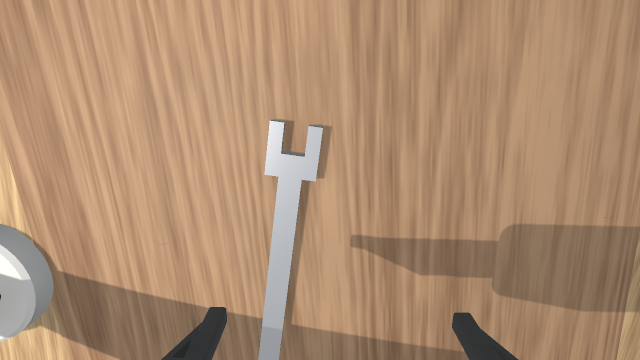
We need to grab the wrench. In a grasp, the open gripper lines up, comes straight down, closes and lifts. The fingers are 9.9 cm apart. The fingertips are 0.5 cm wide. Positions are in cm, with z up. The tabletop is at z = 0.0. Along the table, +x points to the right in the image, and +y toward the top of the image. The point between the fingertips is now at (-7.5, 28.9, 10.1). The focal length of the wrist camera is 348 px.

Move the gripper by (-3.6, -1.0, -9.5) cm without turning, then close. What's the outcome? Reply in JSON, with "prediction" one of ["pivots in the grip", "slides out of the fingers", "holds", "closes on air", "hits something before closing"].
{"prediction": "holds"}

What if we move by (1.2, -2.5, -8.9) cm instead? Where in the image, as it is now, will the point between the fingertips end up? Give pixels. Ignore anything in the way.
(350, 267)

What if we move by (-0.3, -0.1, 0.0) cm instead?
(332, 320)

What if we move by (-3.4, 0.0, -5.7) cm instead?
(278, 256)

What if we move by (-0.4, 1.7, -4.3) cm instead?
(328, 241)

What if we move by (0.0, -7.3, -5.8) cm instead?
(333, 356)
